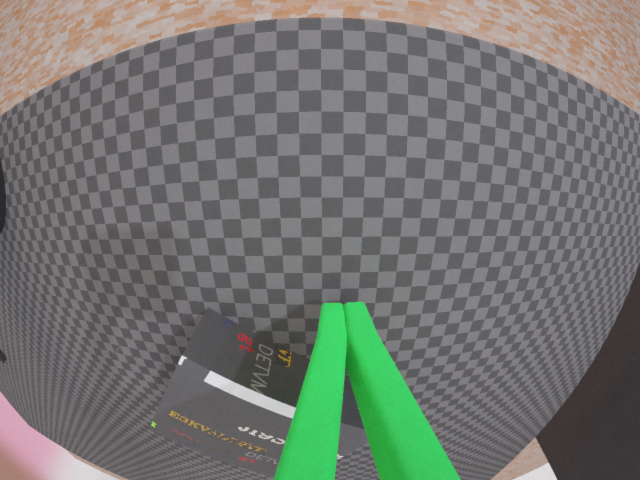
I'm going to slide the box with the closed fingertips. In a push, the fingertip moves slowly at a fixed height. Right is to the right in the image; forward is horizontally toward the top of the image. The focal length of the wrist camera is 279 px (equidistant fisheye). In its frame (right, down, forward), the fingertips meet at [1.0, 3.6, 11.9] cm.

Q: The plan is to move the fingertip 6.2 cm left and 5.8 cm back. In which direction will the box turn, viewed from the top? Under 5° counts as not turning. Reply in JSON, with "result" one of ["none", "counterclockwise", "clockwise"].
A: {"result": "counterclockwise"}

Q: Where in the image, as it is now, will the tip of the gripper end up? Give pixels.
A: [231, 394]

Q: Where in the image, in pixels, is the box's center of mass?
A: [254, 416]
